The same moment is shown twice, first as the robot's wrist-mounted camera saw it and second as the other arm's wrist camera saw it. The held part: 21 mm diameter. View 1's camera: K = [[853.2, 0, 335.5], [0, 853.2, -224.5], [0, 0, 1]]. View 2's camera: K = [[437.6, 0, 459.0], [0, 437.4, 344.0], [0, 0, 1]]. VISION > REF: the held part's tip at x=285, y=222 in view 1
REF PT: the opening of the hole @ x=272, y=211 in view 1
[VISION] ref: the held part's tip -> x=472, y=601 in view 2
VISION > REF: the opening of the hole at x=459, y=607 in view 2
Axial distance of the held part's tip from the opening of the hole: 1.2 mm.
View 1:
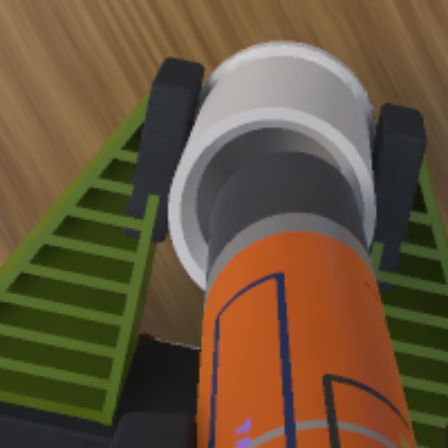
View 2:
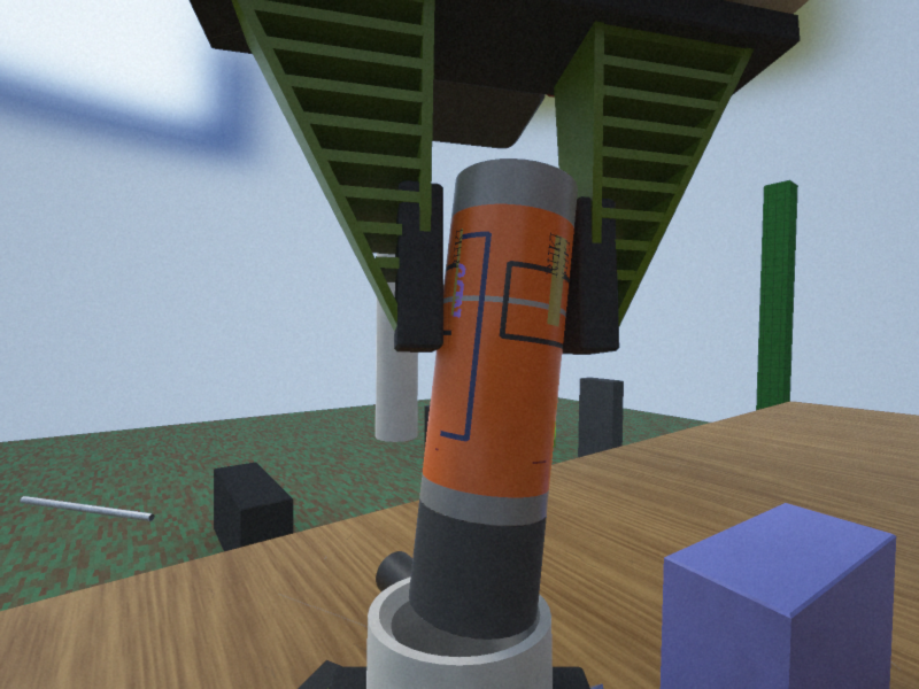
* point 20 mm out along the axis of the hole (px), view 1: x=260, y=296
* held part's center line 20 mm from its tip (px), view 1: x=293, y=318
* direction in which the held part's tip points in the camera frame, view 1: [-0.11, -0.04, 0.99]
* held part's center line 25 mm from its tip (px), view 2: x=488, y=447
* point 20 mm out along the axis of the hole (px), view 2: x=459, y=483
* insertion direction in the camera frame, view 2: [0.00, 1.00, -0.09]
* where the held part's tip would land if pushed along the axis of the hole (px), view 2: x=472, y=609
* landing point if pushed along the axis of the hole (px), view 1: x=285, y=218

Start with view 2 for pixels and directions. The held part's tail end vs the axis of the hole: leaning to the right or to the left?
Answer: right

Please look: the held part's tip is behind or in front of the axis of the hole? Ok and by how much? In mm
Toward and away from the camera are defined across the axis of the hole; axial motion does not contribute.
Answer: 0.5 mm in front

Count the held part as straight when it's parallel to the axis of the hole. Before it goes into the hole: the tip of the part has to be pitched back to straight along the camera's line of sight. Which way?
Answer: Toward the lens

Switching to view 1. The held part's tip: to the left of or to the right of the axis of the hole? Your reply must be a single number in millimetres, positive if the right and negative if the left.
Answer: 2.0

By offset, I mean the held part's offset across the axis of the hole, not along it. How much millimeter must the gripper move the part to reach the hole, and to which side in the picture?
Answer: 2.0 mm to the left

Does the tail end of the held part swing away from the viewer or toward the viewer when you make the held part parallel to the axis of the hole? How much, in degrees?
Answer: 2.2 degrees toward

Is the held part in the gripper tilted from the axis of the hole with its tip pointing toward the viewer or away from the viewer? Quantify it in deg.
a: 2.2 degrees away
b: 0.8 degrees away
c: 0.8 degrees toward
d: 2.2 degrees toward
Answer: d
